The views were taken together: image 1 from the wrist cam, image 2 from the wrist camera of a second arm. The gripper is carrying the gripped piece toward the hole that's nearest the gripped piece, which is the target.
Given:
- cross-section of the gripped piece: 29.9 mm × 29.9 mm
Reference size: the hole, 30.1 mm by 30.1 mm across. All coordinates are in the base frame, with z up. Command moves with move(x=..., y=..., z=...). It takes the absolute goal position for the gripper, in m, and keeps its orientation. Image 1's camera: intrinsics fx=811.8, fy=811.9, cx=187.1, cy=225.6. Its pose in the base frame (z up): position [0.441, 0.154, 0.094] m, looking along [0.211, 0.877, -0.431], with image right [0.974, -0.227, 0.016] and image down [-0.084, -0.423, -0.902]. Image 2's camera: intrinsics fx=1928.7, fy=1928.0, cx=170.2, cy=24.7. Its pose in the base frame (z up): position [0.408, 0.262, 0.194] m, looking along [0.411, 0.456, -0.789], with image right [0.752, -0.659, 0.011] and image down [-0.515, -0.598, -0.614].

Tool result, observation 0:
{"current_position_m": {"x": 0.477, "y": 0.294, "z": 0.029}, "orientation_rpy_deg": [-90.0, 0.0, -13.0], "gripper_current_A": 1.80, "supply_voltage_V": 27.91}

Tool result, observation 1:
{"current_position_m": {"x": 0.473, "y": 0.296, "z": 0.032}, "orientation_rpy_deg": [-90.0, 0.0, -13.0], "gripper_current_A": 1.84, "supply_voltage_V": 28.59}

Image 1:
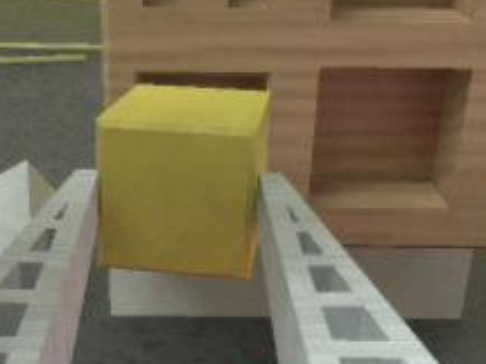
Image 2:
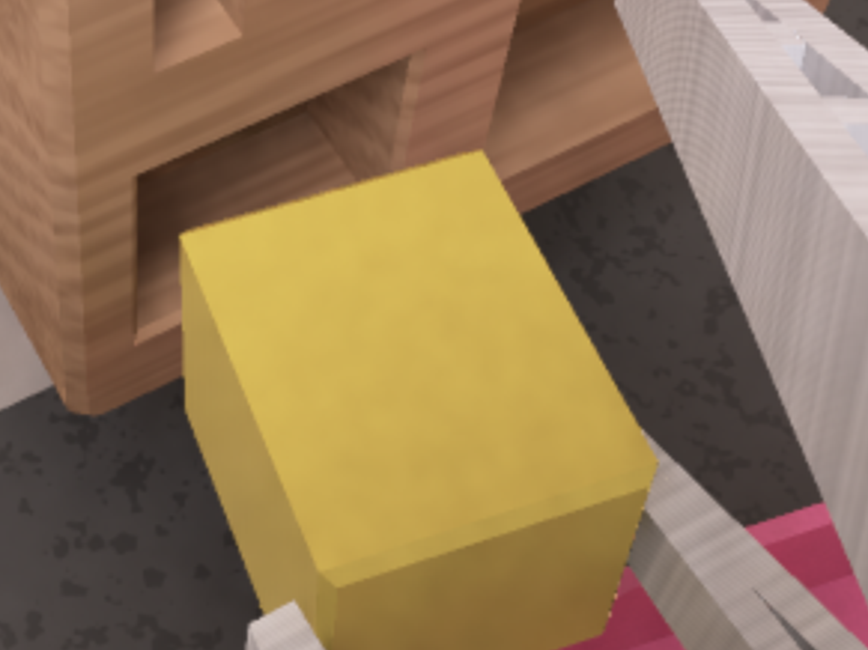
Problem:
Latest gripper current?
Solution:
1.84 A

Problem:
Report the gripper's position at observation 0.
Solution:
{"x": 0.477, "y": 0.294, "z": 0.029}

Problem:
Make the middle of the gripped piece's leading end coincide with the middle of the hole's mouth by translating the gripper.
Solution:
move(x=0.475, y=0.305, z=0.032)
